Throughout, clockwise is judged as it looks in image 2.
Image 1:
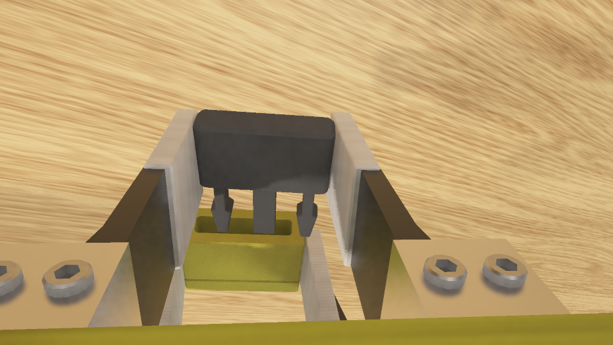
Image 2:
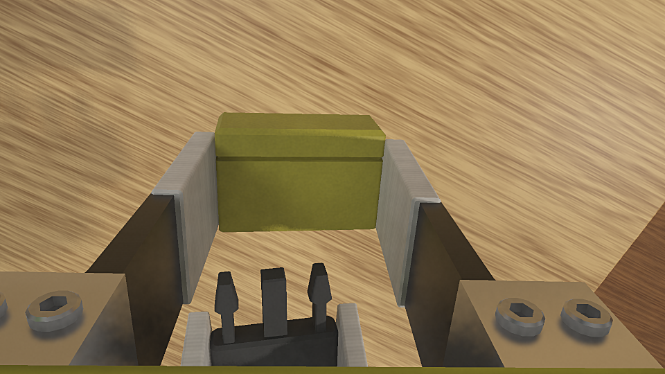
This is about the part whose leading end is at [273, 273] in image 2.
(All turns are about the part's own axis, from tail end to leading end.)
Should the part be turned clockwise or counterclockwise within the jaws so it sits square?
clockwise
